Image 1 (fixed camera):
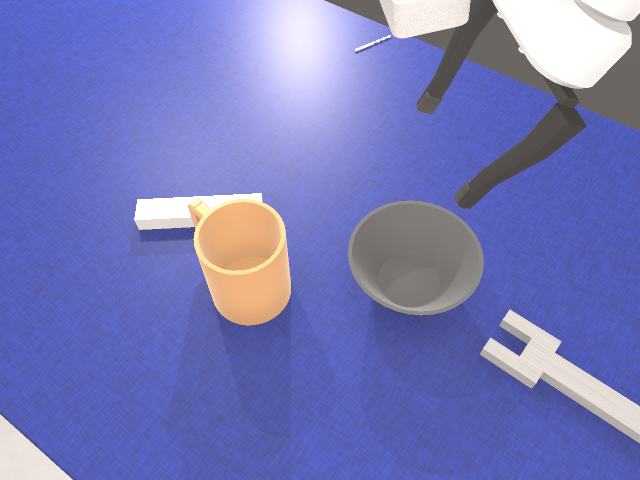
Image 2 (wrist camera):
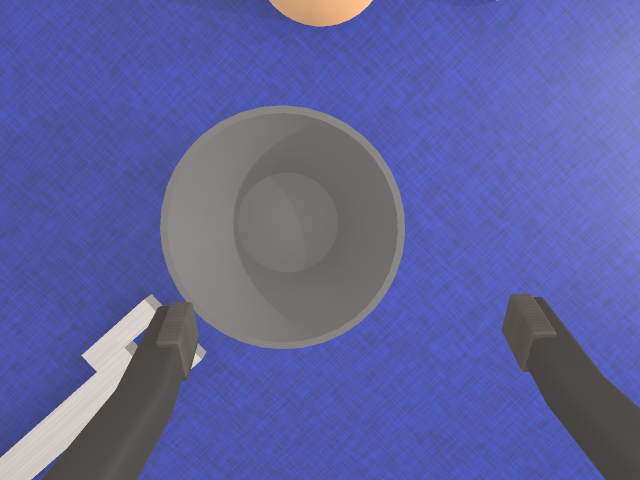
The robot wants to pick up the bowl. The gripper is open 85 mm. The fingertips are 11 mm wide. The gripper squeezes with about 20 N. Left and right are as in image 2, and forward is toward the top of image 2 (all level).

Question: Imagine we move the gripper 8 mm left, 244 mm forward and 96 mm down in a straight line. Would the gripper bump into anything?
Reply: Yes
